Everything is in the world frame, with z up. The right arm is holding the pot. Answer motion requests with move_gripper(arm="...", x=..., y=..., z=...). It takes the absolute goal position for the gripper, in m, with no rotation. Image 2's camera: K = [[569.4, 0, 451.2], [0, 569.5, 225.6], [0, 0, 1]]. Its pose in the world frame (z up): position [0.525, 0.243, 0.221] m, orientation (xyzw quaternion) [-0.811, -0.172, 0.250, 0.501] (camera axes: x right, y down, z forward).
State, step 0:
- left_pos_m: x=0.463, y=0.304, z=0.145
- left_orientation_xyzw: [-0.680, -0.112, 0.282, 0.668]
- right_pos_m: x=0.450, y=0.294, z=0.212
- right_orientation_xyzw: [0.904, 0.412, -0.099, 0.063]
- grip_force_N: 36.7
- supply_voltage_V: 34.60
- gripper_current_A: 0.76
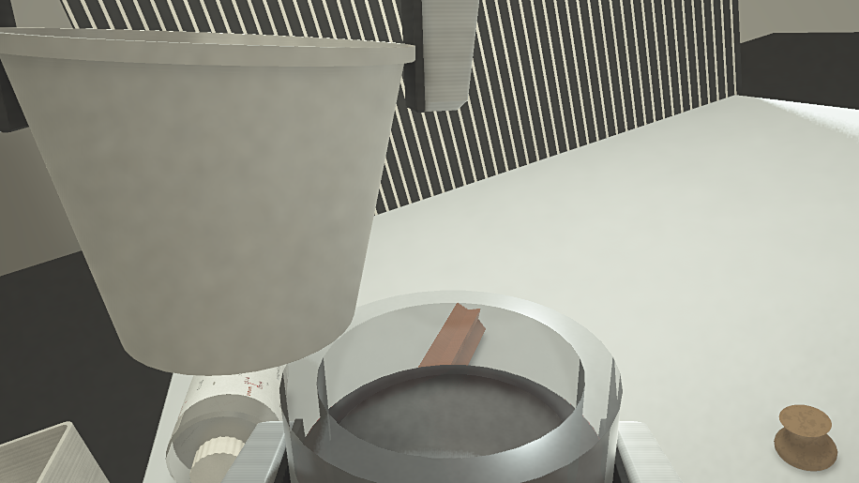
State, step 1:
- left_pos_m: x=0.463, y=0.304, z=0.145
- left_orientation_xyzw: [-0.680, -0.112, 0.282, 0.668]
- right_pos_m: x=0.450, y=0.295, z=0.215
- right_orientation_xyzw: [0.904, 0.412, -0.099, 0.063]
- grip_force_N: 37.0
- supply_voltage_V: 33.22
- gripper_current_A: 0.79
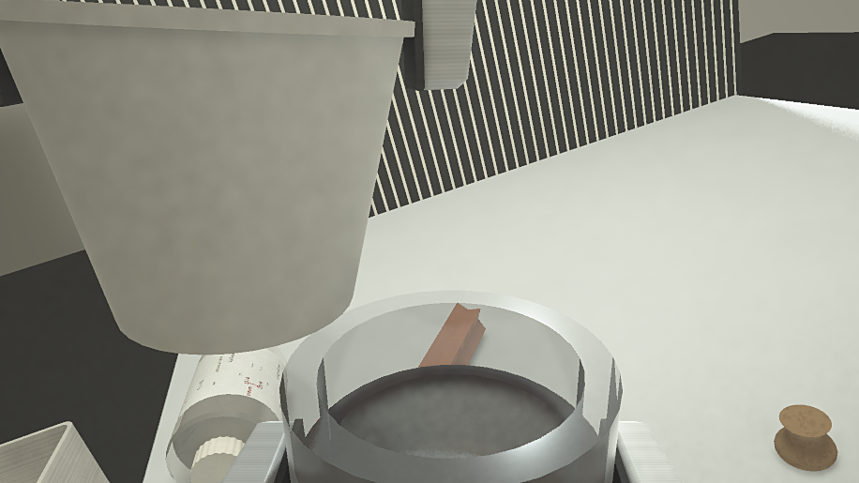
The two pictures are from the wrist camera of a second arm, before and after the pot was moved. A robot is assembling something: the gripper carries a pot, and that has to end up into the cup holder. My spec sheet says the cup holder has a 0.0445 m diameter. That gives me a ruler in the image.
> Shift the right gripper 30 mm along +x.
move_gripper(arm="right", x=0.480, y=0.295, z=0.215)
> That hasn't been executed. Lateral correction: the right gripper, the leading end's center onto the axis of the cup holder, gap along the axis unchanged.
move_gripper(arm="right", x=0.478, y=0.313, z=0.207)
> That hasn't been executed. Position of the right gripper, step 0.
x=0.450, y=0.294, z=0.212
